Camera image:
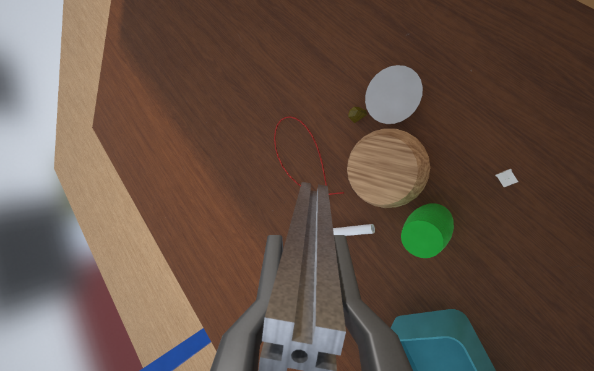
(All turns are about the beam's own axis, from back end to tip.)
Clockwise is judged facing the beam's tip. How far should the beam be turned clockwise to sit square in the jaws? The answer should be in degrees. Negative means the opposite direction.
7
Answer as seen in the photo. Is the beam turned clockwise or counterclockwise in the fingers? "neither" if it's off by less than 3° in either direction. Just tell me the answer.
Clockwise
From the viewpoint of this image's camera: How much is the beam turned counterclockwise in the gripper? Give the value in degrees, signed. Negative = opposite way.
-7
